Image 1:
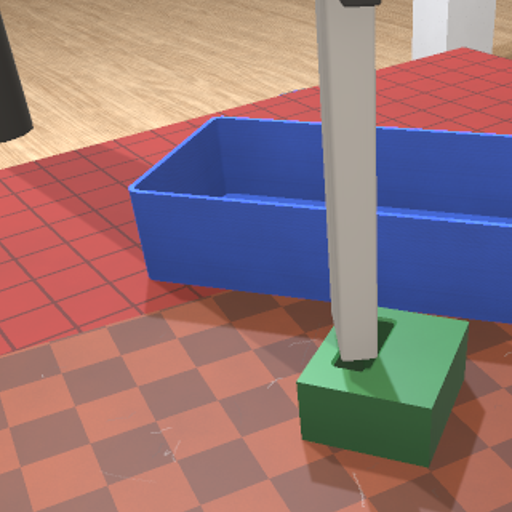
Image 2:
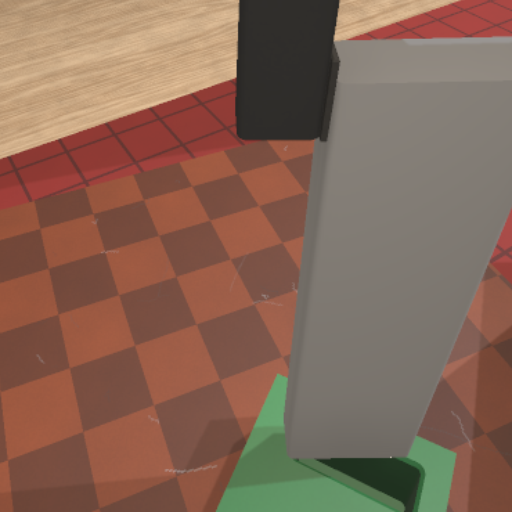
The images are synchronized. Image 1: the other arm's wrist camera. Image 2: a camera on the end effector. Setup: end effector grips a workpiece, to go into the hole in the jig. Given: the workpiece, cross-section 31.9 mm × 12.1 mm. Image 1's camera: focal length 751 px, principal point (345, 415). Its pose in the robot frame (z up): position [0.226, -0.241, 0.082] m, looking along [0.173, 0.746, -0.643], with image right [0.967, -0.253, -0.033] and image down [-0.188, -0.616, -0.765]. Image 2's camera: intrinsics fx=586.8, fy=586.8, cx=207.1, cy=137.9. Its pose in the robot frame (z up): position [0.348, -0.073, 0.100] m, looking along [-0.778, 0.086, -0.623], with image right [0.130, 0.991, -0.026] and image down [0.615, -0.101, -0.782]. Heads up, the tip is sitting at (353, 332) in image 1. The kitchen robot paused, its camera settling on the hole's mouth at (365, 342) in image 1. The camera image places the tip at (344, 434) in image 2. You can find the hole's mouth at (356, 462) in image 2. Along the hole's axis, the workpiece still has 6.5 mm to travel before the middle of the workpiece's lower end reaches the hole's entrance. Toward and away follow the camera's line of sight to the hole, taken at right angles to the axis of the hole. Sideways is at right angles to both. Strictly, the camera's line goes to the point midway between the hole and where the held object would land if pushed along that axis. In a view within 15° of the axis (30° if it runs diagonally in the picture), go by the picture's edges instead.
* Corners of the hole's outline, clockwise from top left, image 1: (363, 315), (395, 320), (367, 371), (332, 364)
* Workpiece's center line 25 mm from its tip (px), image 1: (351, 268)
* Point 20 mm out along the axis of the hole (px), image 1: (364, 292)
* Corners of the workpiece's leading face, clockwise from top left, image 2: (282, 413), (398, 411), (409, 457), (287, 458)
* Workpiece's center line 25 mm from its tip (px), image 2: (356, 386)
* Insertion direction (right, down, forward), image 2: [0.03, 0.78, 0.62]
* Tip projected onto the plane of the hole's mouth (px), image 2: (341, 445)
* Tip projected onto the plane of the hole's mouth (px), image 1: (354, 348)

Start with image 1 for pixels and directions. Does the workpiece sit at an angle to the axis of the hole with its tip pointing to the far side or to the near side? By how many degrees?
0°

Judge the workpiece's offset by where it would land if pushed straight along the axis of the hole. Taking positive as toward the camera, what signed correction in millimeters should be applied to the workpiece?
-3.8 mm

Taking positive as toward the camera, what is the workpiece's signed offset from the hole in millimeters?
+3.8 mm

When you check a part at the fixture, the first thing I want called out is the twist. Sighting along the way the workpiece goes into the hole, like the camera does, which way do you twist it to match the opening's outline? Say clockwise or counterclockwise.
clockwise

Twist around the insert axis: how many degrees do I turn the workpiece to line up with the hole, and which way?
27°, clockwise

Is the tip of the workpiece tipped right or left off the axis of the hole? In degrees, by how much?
0°
